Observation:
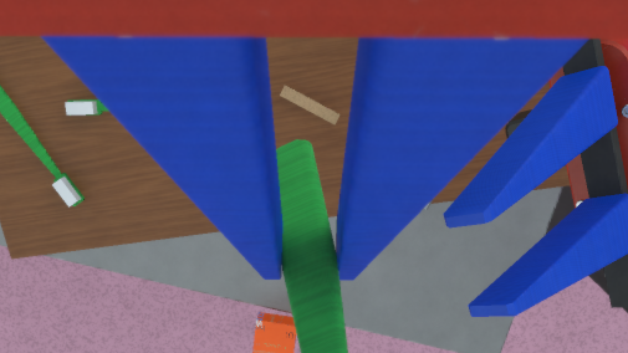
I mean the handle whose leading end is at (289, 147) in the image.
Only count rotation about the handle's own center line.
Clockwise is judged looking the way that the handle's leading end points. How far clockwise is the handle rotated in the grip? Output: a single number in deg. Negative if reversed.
-24
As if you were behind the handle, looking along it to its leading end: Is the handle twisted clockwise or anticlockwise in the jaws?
Anticlockwise
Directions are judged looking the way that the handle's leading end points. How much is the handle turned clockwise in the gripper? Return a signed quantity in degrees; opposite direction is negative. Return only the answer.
-24
